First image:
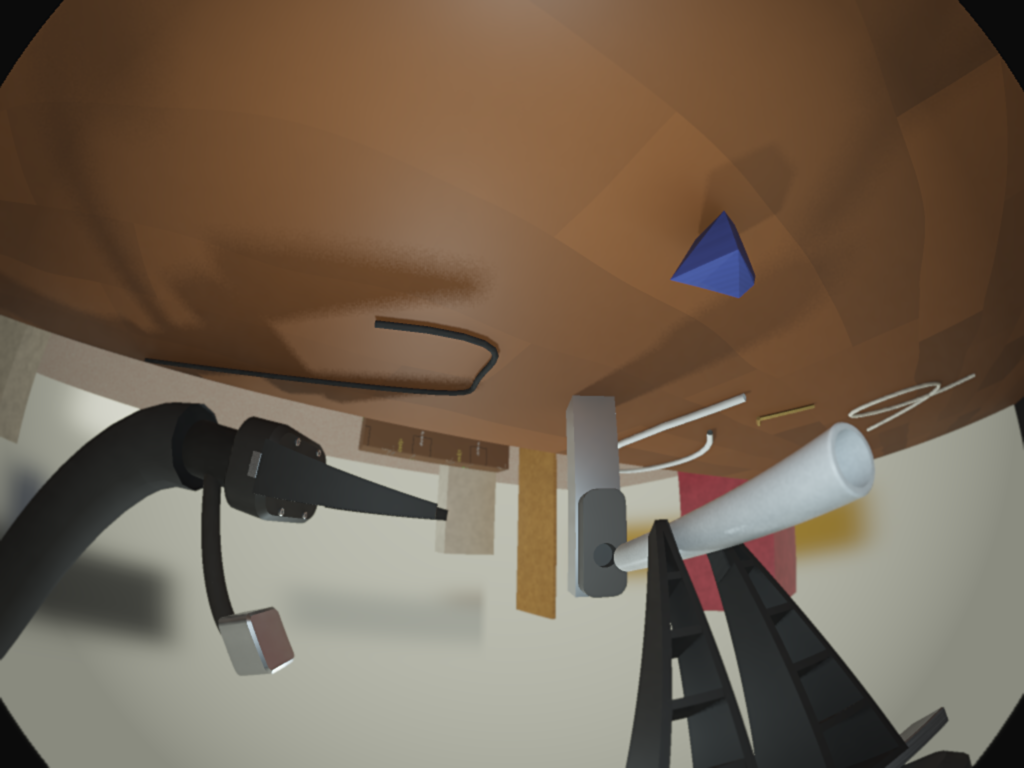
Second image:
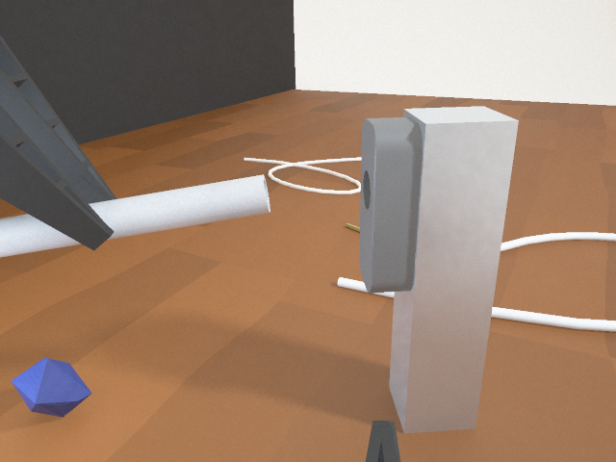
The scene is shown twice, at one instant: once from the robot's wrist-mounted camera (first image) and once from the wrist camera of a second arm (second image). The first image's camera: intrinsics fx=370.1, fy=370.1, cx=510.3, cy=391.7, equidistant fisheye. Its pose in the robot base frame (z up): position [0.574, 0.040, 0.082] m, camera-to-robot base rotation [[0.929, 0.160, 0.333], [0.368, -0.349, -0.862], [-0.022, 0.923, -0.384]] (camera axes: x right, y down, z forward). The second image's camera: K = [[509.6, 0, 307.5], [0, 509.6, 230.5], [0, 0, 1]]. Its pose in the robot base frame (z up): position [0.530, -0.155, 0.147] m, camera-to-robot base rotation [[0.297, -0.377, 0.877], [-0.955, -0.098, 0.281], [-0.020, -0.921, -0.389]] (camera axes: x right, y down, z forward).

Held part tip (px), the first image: [627, 556]
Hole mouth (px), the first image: [605, 555]
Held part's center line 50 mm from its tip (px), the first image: [677, 540]
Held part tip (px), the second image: [266, 193]
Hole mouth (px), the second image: [366, 190]
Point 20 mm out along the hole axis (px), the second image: [307, 192]
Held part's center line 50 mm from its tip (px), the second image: [121, 217]
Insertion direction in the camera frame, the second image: [1.00, -0.05, 0.06]
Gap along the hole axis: 3.38 cm
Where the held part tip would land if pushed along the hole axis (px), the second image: [365, 189]
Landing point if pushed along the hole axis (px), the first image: [608, 554]

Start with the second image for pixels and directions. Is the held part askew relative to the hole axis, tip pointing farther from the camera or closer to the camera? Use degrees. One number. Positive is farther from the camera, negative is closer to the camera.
-4

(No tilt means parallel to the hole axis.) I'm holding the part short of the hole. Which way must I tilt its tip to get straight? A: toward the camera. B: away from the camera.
B

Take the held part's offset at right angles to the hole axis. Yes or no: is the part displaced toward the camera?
No

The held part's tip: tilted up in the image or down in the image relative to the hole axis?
Up

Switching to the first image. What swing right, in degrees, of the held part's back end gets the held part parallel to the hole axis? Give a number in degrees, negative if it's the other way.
-1

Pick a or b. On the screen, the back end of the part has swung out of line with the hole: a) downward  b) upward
b

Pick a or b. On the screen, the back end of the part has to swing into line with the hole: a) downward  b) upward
a
